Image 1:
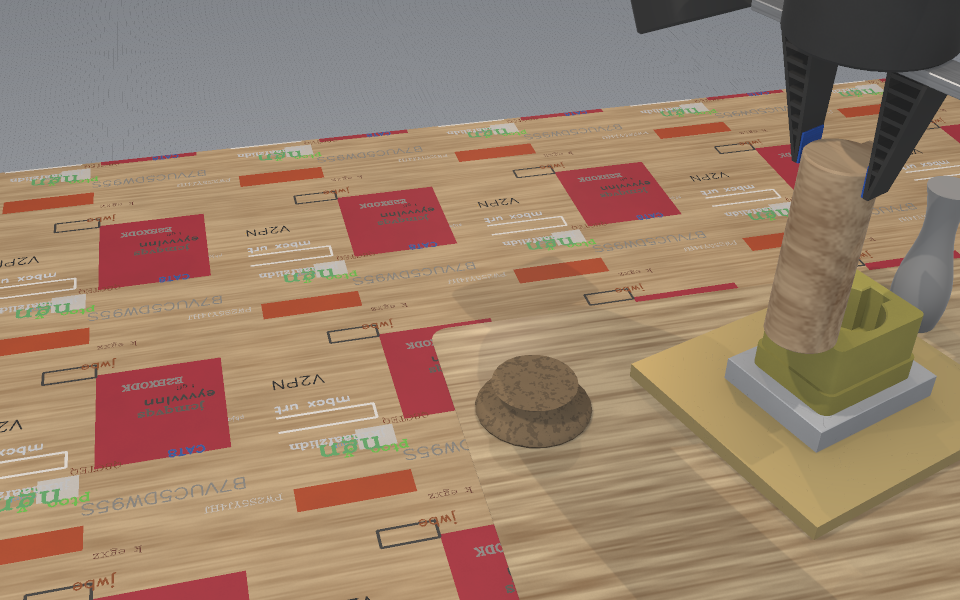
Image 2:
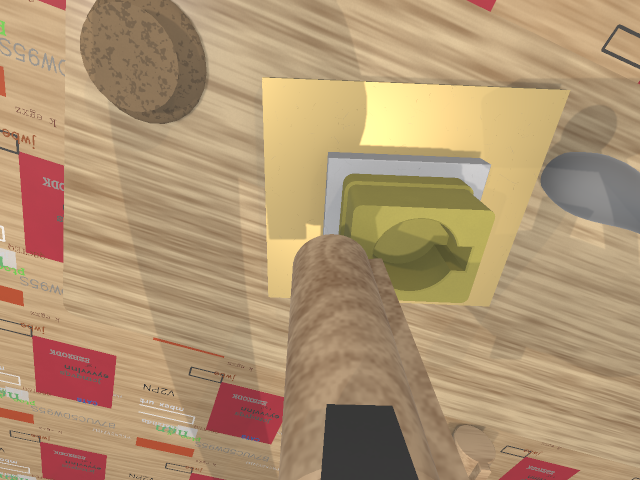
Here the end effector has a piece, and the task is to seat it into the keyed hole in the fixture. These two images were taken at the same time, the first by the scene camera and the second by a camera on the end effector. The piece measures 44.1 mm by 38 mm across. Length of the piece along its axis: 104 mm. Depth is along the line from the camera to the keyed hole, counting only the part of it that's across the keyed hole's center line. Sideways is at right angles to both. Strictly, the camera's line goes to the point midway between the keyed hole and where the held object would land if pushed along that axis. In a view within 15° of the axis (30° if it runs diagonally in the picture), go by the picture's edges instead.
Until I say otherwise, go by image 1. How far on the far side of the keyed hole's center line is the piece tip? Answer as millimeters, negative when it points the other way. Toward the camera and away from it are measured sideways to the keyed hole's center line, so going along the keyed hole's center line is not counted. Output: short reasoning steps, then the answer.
Image 1: tip at (799, 333), keyed hole at (846, 307)
Image 2: tip at (330, 267), keyed hole at (414, 257)
Let g be the gap along the axis, d the offset away from image 1's camera, and s the offset to the right in image 1
s ≈ -20.1 mm
In image 1 it looks -18.8 mm out along the axis: 0.83 g + 0.56 d + 0.01 s = -18.8
In image 2 it looks -38.6 mm across the axis (right is positive): 1.0 d + 0.08 s = -38.6
Solving: g = 2.6 mm, d = -37.0 mm
So: -37.0

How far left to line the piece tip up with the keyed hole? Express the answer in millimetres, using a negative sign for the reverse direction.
-20.1

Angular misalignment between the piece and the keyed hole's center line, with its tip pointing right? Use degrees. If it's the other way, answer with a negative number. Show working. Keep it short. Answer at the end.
Tip at (799, 333)
50 mm back along its center line: (819, 252)
If it were straight, that would be at (818, 254)
The difference has a component of 1.0 px right
At about 2.08 px/mm, that's 1.0 / 2.08 = 0.5 mm
Its back end leans asin(0.5 / 50) = 1° that way, so its tip points left
So: -1

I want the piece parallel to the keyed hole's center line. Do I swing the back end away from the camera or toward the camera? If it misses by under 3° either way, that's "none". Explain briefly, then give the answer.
If it were straight, the piece would be seen about 54° from end-on
It's seen about 56° from end-on
Its back end leans 56 - 54 = 2° away from the camera, so its tip points toward the camera
So: none

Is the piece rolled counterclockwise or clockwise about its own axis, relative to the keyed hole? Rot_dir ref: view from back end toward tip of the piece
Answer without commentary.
Counterclockwise
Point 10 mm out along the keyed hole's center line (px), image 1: (850, 292)
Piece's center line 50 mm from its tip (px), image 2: (339, 339)
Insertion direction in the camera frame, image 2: [0.02, -0.48, 0.88]
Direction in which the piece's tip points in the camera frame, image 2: [-0.01, -0.47, 0.88]
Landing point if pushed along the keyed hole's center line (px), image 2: (330, 264)
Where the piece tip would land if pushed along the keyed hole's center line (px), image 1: (798, 337)

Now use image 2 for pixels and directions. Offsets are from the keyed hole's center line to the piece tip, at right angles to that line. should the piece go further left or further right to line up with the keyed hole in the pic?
further right

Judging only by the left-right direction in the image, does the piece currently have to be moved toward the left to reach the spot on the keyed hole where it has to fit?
No
